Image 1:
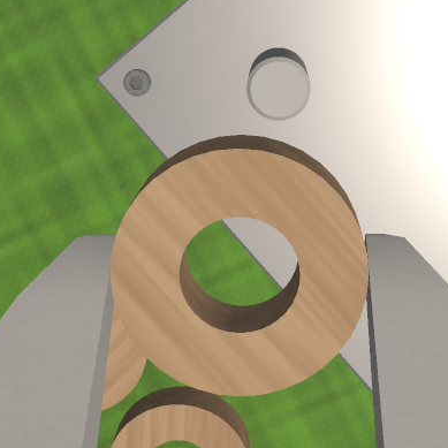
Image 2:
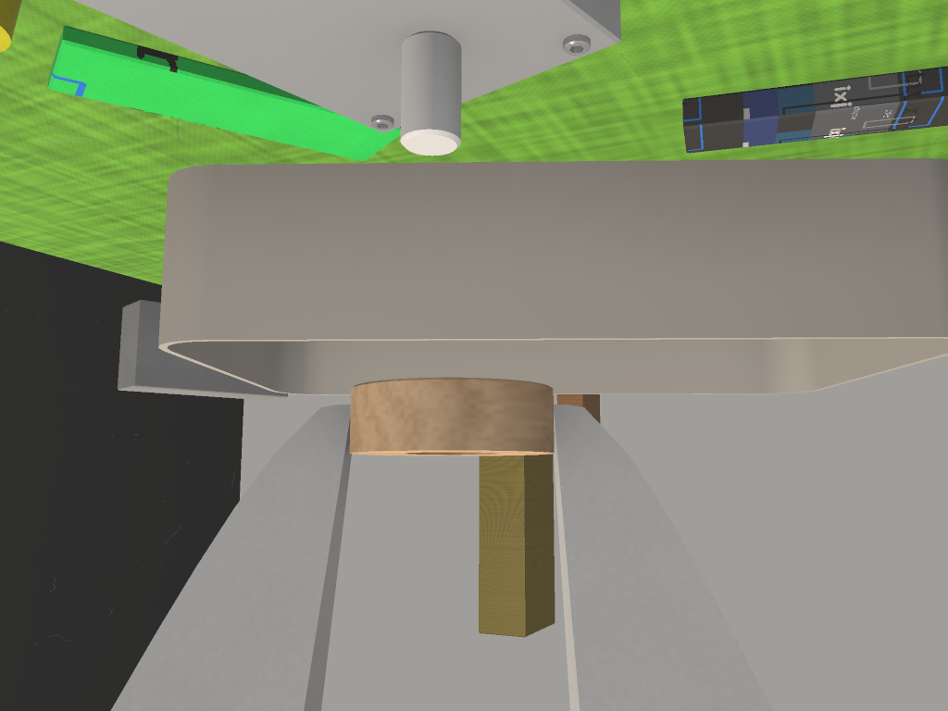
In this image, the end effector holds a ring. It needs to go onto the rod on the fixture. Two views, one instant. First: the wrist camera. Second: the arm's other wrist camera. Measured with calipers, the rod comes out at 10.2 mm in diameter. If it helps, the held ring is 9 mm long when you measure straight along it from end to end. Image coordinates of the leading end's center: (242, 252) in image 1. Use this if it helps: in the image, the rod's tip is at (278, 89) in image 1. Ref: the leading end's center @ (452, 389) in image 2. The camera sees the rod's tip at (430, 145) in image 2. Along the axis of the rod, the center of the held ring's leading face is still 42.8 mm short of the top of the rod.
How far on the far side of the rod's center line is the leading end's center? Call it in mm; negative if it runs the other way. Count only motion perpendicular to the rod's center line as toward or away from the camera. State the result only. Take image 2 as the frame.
-14.5
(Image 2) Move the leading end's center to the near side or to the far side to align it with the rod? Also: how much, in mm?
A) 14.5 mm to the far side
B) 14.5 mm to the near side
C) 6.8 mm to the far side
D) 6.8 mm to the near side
A
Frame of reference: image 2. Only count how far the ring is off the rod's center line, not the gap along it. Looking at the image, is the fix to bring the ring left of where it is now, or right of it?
The fix is to bring it left.
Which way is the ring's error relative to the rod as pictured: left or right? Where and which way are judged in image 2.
Right
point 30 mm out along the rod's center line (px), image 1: (278, 118)
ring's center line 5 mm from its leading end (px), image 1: (240, 264)
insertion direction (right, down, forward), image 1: [0.00, -0.20, 0.98]
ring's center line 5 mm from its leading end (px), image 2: (452, 423)
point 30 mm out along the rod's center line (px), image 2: (429, 320)
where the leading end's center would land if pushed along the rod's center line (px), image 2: (454, 108)
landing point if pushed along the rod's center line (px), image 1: (251, 177)
